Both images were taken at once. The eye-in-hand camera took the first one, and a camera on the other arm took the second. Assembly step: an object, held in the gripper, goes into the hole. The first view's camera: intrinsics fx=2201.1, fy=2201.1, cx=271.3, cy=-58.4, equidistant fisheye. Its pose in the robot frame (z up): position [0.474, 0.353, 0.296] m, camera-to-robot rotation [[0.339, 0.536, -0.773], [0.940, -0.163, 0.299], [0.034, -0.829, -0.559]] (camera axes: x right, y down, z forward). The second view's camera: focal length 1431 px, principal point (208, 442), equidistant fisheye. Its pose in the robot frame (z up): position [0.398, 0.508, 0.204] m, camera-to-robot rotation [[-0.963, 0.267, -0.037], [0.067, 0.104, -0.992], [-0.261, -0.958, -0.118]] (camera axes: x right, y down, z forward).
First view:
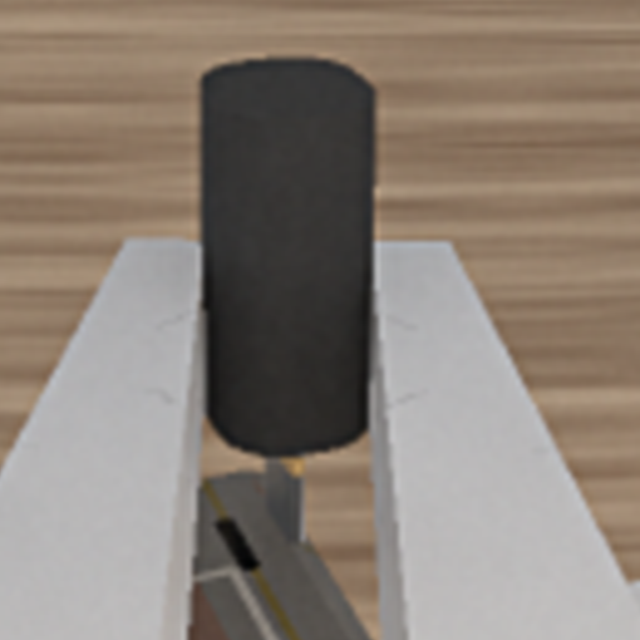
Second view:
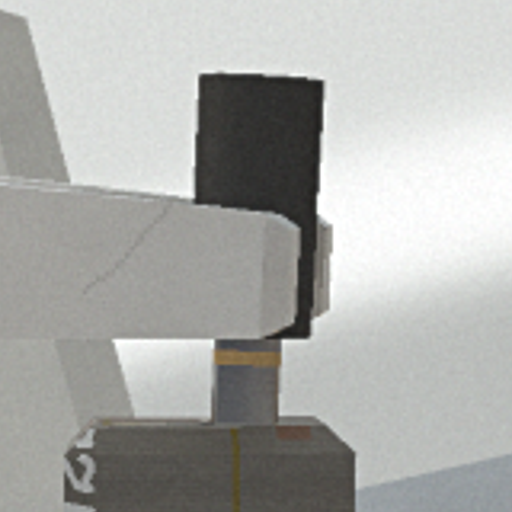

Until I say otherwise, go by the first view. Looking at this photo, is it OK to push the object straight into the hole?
Not yet. Swing the object's rear end 4 deg left and 4 deg toward the camera, pivoting on its tip. Shift the object 3.0 mm left and 1.5 mm toward the camera. Then push it straight in.

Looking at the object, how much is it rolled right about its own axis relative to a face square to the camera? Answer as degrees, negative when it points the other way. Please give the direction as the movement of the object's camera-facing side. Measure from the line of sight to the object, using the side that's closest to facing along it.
19

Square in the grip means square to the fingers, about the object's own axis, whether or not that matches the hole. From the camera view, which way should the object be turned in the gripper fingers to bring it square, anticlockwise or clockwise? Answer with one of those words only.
clockwise

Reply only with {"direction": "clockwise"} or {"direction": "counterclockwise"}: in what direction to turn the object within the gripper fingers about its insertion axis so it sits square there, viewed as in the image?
{"direction": "clockwise"}
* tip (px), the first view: (284, 523)
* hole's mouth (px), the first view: (237, 544)
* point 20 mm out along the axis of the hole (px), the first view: (216, 263)
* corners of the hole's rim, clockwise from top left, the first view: (212, 521), (233, 516), (263, 568), (241, 573)
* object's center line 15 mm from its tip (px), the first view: (286, 308)
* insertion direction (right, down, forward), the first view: [0.05, 0.94, 0.34]
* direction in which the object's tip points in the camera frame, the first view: [0.00, 0.96, 0.27]
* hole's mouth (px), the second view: (233, 423)
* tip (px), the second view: (243, 423)
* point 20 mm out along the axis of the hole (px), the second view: (232, 193)
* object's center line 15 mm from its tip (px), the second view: (253, 246)
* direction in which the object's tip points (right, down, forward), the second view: [-0.05, 0.98, 0.18]
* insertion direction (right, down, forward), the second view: [0.01, 0.99, 0.10]
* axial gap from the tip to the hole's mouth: 0.3 mm
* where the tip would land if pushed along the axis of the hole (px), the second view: (243, 426)
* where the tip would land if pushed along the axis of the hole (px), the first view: (284, 526)
